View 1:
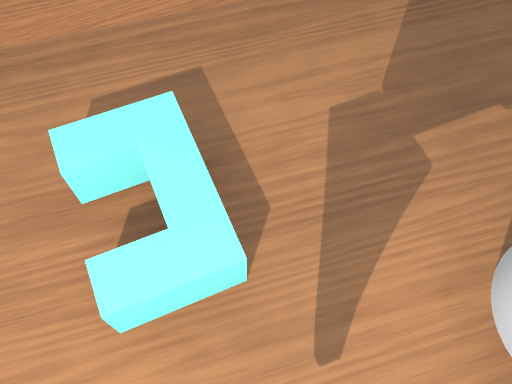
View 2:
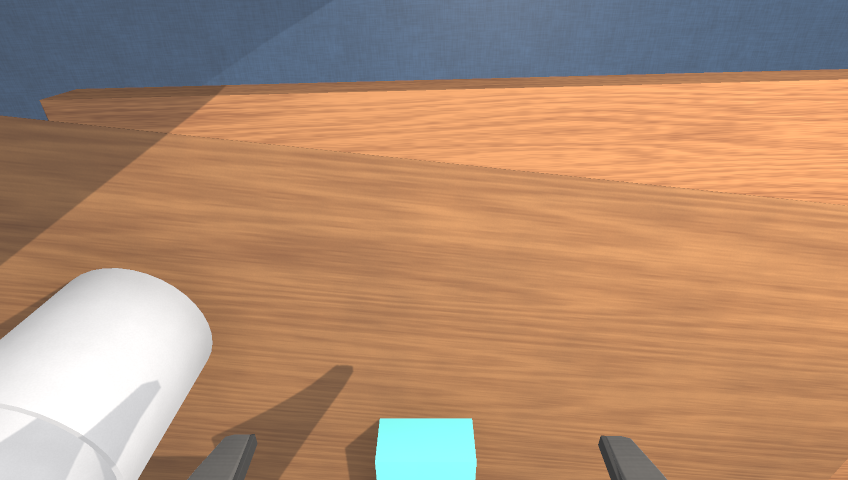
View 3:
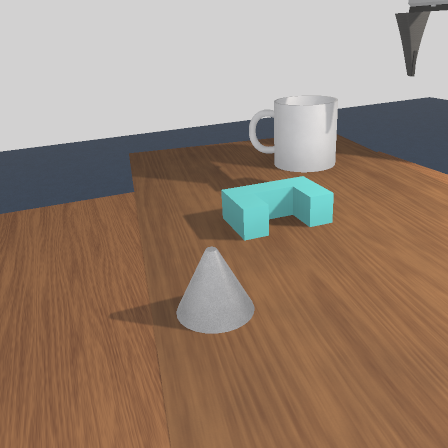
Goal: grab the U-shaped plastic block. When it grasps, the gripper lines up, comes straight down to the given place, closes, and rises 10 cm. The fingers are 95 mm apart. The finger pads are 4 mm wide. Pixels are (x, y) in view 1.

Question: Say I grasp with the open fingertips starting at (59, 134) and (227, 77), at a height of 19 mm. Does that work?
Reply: No.
